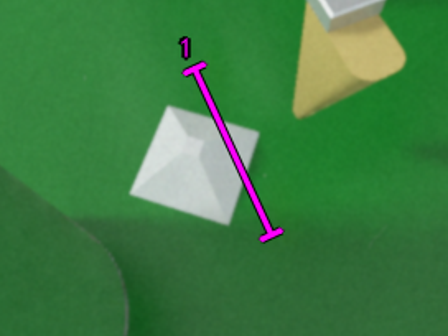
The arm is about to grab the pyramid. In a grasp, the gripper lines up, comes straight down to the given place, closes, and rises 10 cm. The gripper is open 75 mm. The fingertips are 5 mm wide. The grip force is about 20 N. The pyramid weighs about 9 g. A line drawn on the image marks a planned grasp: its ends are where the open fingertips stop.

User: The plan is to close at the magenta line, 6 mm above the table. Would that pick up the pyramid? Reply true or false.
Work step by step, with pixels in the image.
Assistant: Open fingertips: [194, 68] and [271, 234]
Way in: clear.
The fingers overlap it by 5 mm from their tips.
They meet a corner or a slope.
That's too steep for friction to hold.
Answer: false
